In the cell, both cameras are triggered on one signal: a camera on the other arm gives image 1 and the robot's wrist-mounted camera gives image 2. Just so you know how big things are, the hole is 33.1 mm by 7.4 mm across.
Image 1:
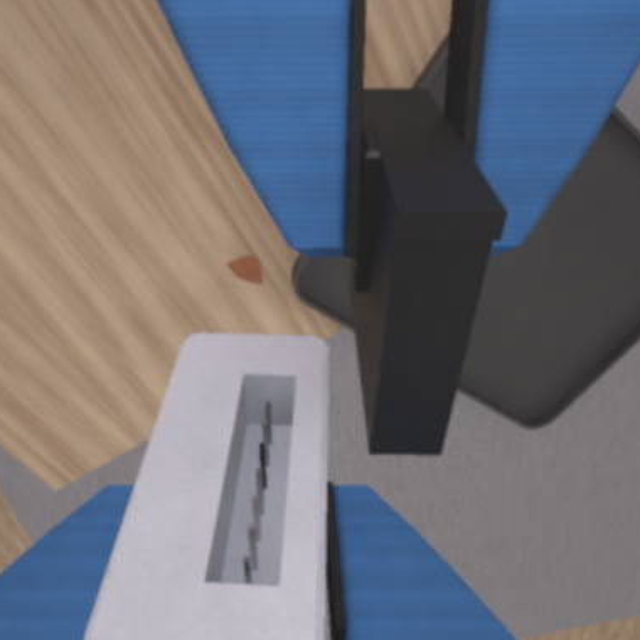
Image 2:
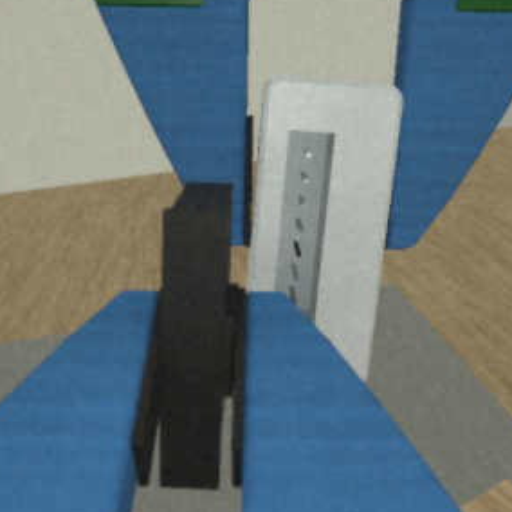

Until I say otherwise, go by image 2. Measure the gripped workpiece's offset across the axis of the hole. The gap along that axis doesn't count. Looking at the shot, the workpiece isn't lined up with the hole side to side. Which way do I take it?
Right

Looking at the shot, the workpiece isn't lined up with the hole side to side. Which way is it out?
Left

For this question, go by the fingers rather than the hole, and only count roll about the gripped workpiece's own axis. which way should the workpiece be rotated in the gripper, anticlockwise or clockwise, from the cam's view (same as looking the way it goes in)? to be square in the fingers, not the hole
anticlockwise

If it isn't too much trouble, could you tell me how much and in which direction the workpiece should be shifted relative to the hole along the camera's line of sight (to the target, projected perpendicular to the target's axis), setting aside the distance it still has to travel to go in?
5.8 mm toward the camera

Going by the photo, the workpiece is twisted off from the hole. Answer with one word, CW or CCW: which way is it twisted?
CCW

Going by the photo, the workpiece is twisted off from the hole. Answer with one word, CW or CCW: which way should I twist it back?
CW

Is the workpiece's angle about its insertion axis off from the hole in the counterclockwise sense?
Yes.
